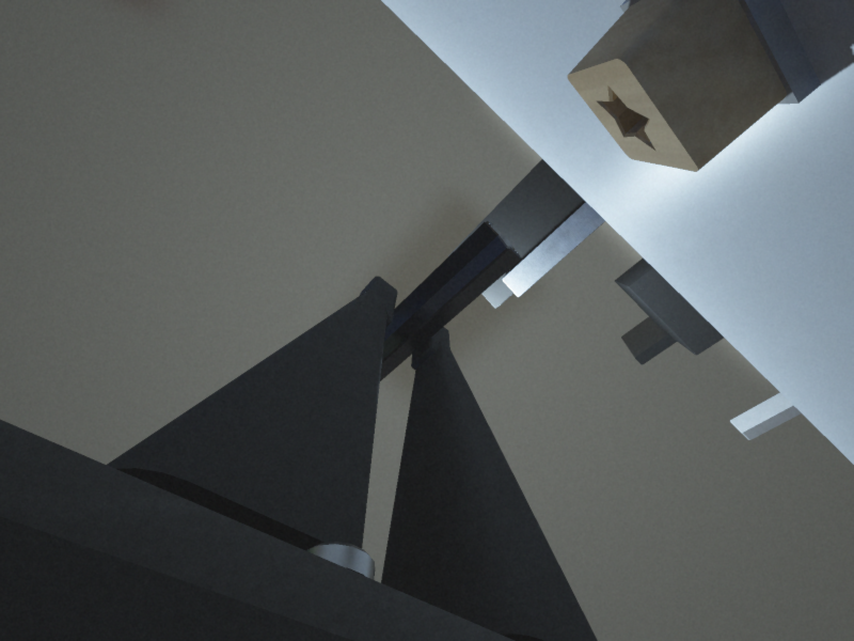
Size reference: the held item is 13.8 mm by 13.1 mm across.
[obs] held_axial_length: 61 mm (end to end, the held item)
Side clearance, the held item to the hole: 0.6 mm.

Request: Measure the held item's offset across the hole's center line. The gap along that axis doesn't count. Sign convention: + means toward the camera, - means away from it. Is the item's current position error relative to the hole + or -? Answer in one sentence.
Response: The error is -.
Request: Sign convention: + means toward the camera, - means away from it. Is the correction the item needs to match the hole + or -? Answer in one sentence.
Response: The correction is +.
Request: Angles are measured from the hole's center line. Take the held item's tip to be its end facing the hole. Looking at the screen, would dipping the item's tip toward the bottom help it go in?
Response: No
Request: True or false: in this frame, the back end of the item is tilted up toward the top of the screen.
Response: True
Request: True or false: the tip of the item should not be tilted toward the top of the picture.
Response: False
